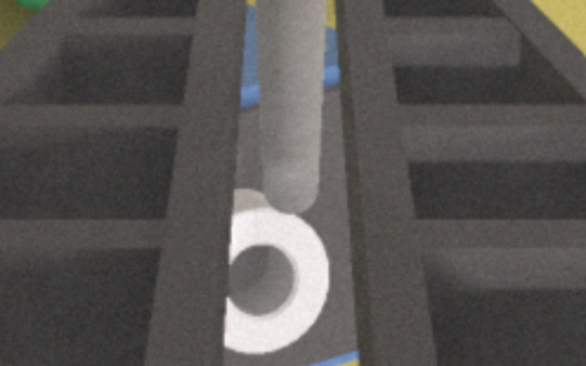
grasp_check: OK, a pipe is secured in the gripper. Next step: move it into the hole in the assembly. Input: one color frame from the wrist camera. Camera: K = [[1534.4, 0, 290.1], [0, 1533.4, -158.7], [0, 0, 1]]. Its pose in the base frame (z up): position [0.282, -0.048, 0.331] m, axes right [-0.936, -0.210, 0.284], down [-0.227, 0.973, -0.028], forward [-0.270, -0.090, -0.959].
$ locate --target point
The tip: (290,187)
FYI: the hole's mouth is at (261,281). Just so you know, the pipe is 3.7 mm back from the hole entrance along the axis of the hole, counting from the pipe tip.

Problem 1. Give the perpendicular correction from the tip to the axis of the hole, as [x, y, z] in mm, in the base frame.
[0.1, 13.6, 0.0]
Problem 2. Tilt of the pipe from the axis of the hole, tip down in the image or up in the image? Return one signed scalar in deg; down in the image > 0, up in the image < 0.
30.5
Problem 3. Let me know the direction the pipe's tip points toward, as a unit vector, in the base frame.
[-0.35, 0.44, -0.83]
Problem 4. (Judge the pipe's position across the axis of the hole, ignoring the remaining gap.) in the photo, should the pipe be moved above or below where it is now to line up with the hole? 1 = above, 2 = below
2
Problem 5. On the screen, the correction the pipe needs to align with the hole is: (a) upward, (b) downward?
(b) downward
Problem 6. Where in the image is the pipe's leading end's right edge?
(317,183)
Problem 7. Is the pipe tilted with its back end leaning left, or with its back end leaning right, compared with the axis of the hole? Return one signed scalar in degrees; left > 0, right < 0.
14.1
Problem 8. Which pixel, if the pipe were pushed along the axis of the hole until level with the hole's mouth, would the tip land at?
(283,182)
